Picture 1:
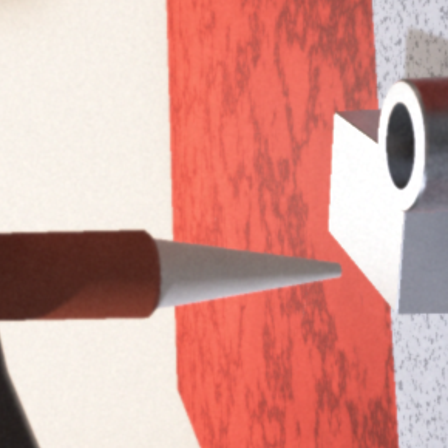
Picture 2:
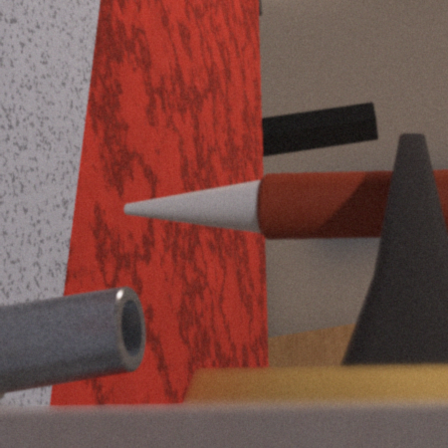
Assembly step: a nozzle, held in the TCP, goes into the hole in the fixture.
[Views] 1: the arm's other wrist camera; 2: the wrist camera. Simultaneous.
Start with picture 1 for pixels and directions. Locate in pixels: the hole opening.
x=399, y=146
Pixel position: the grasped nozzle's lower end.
x=338, y=269
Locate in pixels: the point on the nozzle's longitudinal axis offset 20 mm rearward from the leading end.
x=198, y=272
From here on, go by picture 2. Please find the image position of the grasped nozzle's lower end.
x=126, y=209
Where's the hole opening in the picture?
x=132, y=328
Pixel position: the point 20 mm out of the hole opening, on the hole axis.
x=233, y=311
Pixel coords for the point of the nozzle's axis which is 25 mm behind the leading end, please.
x=254, y=206
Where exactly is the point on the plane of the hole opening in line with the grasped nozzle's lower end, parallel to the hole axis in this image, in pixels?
x=109, y=211
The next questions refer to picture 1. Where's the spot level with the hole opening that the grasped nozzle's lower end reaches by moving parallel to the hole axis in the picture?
x=362, y=269
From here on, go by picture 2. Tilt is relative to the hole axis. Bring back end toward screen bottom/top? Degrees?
Toward screen top, 8°
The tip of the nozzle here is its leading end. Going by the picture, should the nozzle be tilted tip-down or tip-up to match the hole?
tip-down
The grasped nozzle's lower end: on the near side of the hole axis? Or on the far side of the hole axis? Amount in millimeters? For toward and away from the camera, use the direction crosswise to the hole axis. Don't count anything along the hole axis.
5.3 mm to the near side
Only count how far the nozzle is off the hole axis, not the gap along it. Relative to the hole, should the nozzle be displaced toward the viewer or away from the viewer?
Away from the viewer
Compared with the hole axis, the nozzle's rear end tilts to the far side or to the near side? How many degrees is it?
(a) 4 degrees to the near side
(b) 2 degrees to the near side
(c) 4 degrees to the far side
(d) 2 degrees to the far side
a
